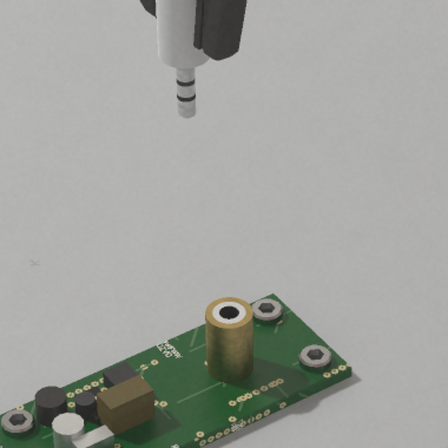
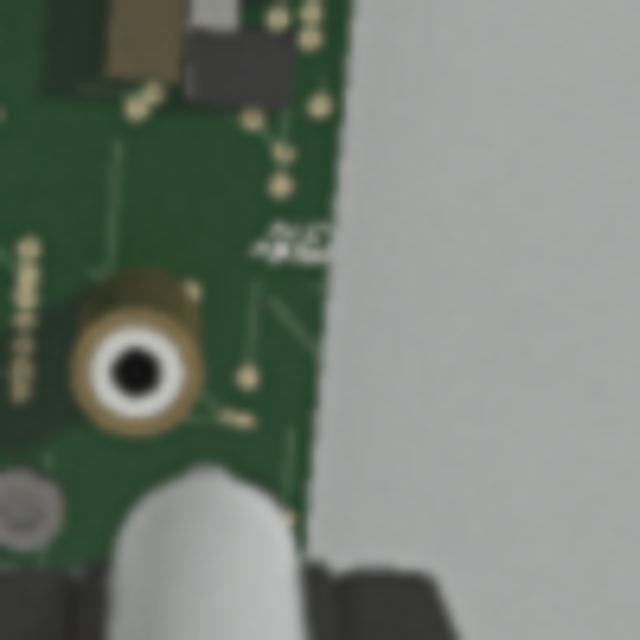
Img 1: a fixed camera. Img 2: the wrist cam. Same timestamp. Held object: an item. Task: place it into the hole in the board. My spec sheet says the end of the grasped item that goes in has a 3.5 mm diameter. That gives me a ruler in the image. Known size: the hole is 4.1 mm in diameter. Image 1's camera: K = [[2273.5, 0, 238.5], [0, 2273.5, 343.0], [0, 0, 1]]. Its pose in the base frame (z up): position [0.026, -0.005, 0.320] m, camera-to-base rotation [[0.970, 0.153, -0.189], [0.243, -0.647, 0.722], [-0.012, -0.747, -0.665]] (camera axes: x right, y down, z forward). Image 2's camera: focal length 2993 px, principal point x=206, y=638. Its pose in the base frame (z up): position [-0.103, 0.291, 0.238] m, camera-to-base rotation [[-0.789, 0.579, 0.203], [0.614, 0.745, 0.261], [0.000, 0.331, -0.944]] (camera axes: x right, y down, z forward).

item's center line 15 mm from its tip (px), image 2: x=206, y=569
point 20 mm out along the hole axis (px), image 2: x=130, y=444
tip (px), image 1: x=186, y=114
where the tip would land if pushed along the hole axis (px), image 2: x=206, y=306
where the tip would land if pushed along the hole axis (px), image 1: x=193, y=309
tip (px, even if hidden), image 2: x=206, y=491
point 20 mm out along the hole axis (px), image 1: x=227, y=236
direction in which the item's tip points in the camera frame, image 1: [0.01, 0.75, 0.67]
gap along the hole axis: 48.7 mm
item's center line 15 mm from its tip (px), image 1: x=184, y=48
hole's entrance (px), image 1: x=229, y=312
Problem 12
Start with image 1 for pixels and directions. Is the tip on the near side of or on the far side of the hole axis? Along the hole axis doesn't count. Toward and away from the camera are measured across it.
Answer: far side
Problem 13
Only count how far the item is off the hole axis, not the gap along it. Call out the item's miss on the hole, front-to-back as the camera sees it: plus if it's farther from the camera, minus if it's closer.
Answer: +1.1 mm
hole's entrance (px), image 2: x=136, y=372
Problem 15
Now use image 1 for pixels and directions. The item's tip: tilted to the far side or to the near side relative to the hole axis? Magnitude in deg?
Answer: 0.0°
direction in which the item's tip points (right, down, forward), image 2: [0.00, -0.33, 0.94]
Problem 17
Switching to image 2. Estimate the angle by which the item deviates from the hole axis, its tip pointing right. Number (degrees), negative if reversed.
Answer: 0.0
